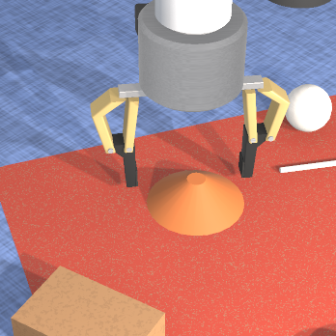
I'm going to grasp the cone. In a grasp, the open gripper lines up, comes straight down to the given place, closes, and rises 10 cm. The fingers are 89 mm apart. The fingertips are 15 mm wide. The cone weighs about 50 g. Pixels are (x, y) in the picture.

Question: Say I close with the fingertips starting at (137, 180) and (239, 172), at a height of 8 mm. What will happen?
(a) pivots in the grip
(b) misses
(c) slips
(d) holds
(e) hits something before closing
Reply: c
